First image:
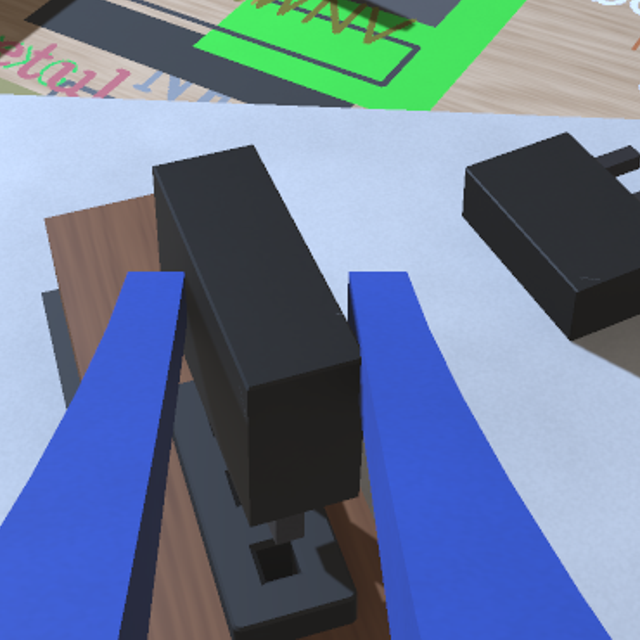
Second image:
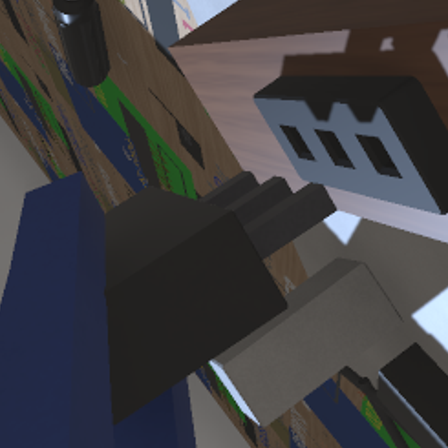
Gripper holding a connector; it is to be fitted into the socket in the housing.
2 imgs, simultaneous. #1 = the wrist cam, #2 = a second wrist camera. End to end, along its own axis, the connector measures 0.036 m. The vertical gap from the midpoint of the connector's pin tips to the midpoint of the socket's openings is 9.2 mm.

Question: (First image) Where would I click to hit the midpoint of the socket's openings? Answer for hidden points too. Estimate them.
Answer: (252, 483)
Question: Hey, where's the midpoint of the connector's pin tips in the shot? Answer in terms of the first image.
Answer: (254, 452)
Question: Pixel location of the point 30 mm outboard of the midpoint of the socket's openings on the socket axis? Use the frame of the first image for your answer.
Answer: (239, 333)
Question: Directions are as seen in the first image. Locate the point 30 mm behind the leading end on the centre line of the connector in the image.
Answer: (251, 288)
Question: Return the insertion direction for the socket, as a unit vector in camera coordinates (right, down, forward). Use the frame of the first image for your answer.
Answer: [0.07, 0.77, 0.64]
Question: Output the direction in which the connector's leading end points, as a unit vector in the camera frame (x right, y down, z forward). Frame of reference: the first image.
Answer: [0.03, 0.78, 0.63]
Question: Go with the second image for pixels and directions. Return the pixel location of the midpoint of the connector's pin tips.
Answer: (285, 188)
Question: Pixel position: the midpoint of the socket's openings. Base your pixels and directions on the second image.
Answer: (334, 148)
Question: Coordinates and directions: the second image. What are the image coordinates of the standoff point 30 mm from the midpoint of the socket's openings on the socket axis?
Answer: (154, 277)
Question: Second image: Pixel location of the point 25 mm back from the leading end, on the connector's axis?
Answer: (127, 291)
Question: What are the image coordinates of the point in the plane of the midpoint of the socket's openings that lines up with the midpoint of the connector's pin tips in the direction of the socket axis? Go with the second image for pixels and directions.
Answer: (340, 149)
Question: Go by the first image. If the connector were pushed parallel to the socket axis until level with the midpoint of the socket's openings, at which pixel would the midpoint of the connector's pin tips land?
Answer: (257, 495)
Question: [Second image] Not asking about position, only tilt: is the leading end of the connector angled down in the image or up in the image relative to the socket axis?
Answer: down
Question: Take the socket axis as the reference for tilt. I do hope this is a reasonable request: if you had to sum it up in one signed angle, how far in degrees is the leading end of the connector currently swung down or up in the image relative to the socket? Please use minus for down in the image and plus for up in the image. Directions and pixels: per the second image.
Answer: -2°
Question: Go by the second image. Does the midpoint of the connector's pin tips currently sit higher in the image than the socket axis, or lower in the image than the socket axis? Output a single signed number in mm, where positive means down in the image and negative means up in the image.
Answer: 0.5
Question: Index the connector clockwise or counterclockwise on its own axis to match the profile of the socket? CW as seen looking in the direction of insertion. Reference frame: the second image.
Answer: clockwise
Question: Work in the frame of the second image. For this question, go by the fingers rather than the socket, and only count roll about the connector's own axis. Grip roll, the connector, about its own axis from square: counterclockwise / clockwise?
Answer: counterclockwise
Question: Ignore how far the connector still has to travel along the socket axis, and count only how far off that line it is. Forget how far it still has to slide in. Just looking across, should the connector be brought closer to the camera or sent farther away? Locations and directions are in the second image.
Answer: farther away
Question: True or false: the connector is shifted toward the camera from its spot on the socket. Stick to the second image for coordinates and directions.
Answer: True
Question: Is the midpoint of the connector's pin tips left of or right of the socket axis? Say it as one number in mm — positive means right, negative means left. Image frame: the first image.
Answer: 0.5
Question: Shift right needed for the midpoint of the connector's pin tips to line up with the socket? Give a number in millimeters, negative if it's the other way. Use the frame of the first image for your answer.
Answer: -0.5
